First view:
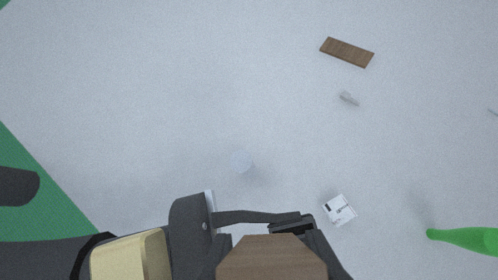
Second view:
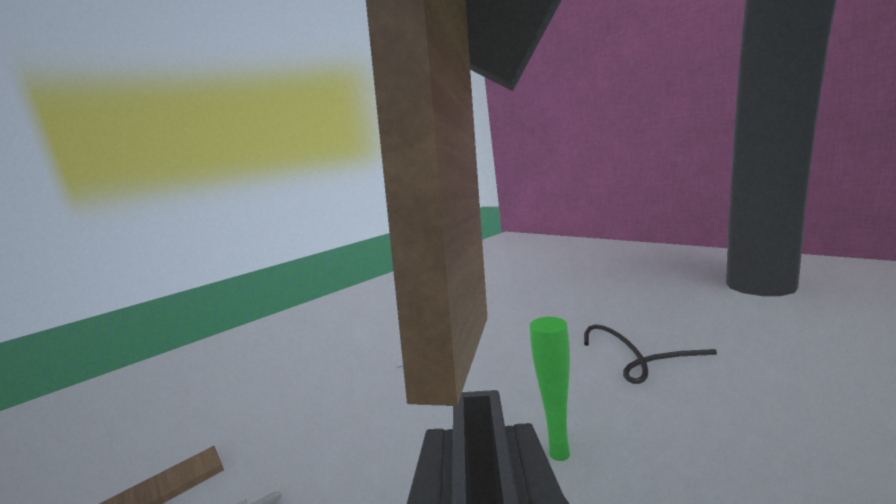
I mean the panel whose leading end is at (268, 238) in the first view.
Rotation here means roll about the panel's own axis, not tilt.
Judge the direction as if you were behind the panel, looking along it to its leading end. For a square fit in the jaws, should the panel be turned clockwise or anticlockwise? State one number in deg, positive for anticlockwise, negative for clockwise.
0

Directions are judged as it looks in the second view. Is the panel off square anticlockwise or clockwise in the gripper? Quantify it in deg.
0 degrees

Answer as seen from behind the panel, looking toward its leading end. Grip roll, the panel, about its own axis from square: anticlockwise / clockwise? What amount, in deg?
0 degrees
